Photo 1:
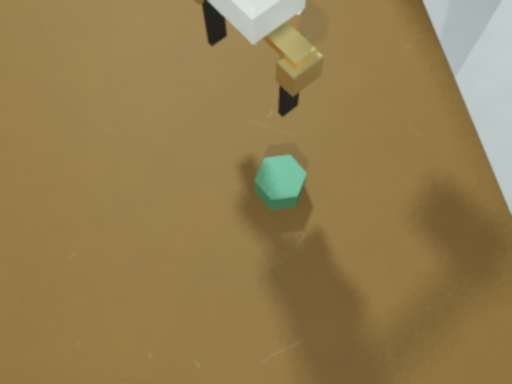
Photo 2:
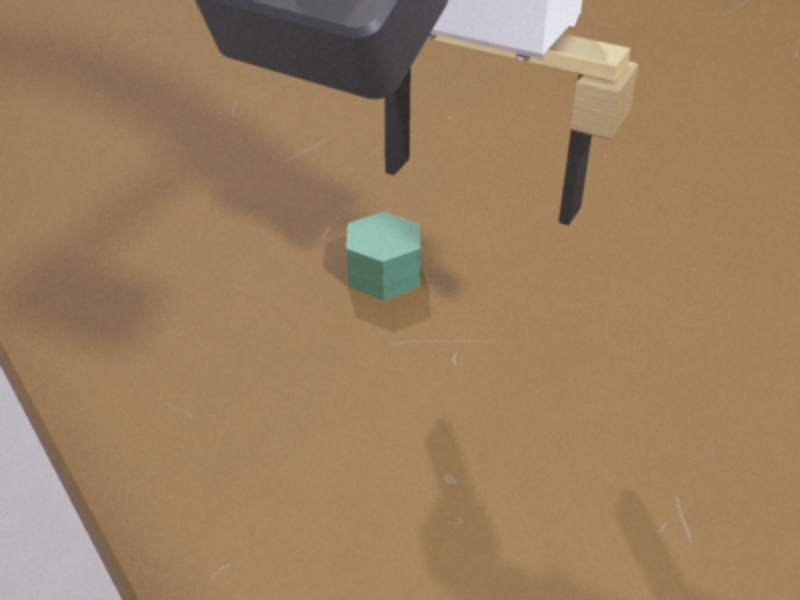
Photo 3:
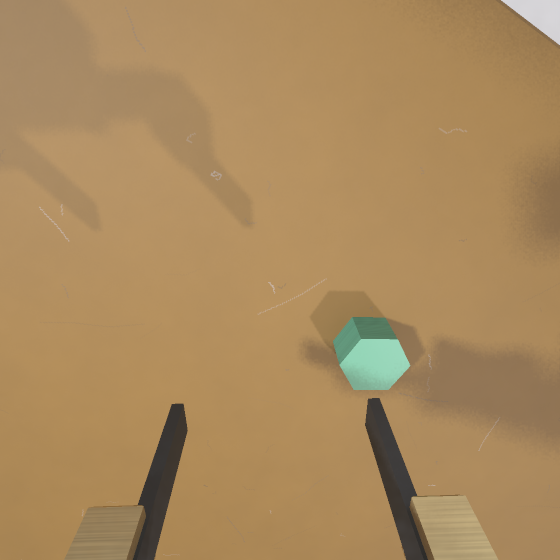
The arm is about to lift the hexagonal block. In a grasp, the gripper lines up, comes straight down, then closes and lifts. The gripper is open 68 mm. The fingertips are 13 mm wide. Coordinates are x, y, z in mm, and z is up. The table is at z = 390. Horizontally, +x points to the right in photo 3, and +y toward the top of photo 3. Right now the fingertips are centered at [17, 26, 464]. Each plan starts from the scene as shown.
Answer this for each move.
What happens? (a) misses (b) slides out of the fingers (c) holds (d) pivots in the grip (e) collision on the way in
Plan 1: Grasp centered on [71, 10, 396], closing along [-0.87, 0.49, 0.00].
c
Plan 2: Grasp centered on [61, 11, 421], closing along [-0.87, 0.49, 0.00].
a
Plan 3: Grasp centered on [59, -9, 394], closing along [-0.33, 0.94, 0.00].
b
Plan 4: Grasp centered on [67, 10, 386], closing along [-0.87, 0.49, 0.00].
e
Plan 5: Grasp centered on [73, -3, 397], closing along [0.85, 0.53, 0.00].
c
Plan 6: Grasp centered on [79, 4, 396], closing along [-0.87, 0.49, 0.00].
c
